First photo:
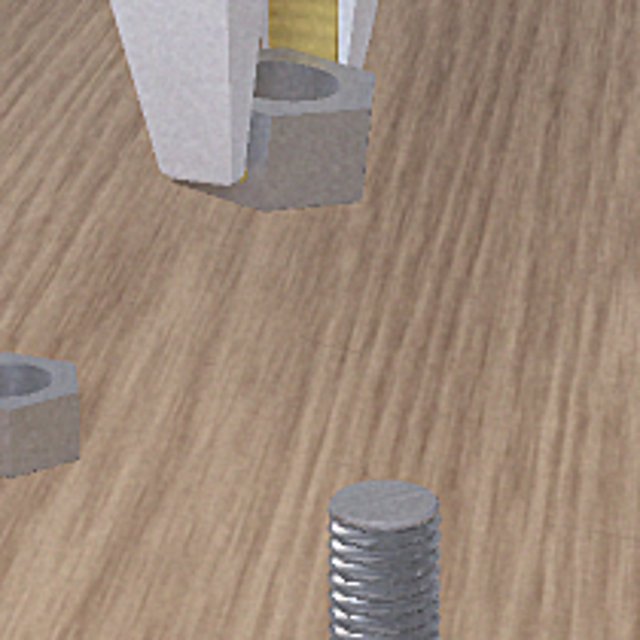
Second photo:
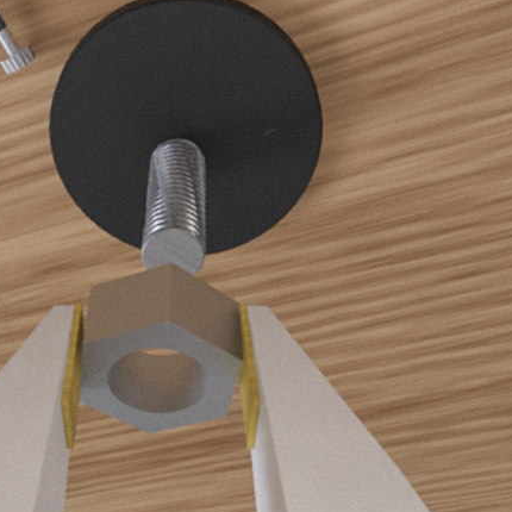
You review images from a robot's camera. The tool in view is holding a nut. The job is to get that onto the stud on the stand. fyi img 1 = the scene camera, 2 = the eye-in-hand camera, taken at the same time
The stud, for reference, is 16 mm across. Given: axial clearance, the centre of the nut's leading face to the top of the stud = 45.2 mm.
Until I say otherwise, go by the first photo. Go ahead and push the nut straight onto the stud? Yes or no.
No. Swing the nut's tail end 5 degrees left and 2 degrees to the far side, pivoting on its leading end. Move the nut 15.5 mm right and 6.5 mm to the near side. Then slide it straight on.
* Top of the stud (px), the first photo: (384, 500)
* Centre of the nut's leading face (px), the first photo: (270, 174)
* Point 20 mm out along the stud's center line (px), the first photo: (384, 364)
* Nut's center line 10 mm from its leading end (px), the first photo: (276, 105)
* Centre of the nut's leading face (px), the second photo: (161, 323)
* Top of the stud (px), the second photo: (173, 256)
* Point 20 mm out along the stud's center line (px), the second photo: (170, 308)
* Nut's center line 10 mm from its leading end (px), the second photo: (158, 366)
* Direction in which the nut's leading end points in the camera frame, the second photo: [0.03, -0.75, 0.66]
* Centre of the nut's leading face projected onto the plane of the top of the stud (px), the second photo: (169, 194)
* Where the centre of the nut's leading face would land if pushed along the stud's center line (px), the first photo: (272, 482)

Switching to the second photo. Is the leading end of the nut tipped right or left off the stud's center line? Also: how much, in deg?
1 degree left

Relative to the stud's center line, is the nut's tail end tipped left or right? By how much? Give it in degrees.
1 degree right
